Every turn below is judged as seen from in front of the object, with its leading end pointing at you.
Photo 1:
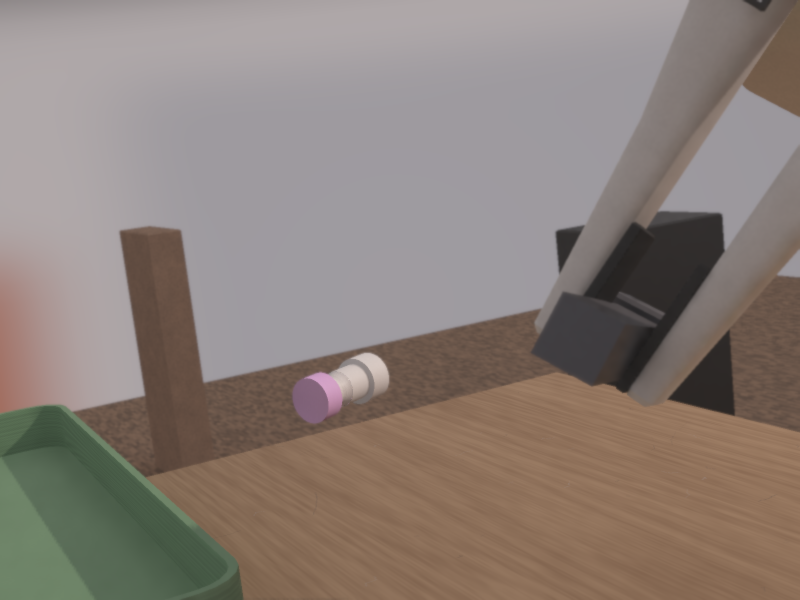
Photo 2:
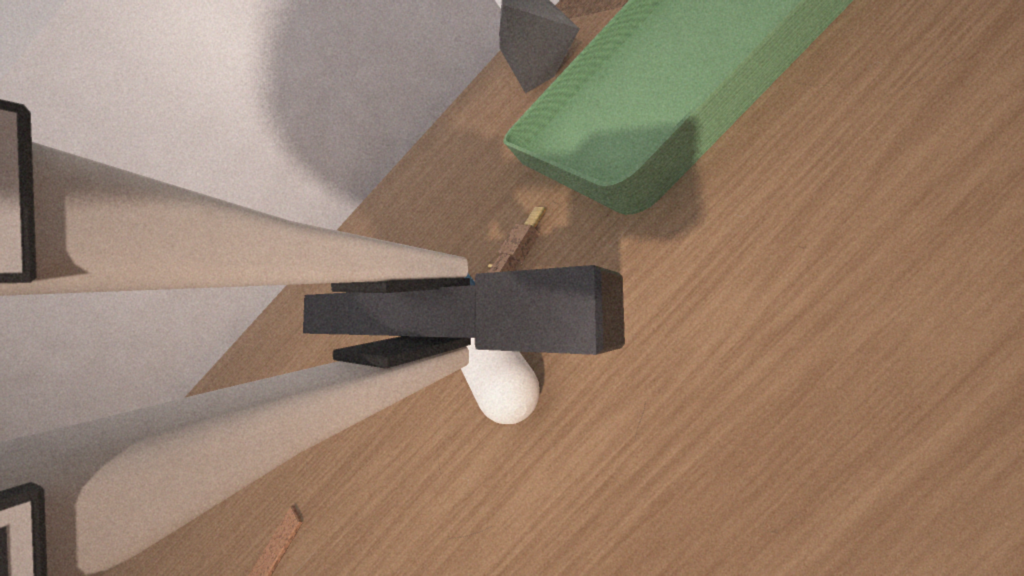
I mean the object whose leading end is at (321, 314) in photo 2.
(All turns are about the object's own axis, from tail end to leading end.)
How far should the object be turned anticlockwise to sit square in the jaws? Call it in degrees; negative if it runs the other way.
-6
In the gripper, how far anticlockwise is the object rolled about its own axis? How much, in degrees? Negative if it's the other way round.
6
